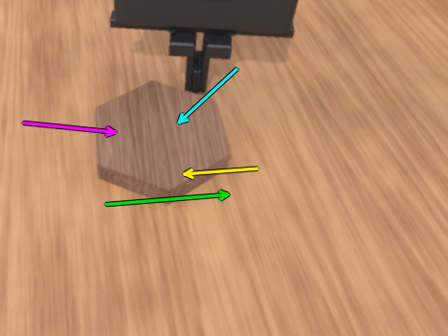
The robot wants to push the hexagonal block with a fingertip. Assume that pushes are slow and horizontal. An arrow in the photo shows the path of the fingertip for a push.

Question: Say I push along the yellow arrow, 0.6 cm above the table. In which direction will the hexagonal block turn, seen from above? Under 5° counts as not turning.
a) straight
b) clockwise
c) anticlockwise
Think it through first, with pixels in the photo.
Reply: The push goes from (257, 168) to (184, 174).
In the photo, it goes mostly left.
The center of mass is at (159, 137).
The push's line passes below the center of mass.
Pushing left, below the center of mass, turns it clockwise.
Answer: b
